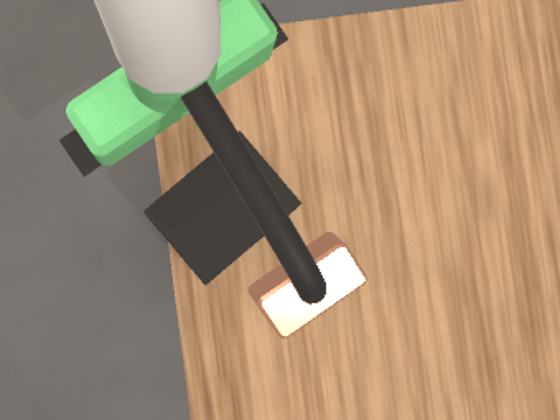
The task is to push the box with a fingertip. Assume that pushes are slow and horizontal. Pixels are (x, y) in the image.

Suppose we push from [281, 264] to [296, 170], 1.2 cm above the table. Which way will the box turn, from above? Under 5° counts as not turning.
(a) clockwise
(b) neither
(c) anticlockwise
c
